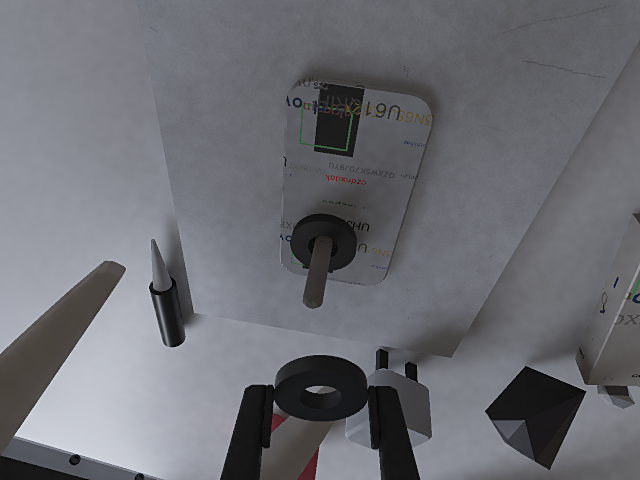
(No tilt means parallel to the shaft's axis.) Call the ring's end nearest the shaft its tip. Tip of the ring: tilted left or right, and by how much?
Left by 7°
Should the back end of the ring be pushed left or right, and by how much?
Left, 7°
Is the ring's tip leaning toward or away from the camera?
It's leaning away from the camera.
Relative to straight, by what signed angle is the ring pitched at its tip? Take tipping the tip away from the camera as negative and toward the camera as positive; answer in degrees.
-4°
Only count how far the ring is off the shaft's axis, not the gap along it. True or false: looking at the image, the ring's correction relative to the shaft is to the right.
False
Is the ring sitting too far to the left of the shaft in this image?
No
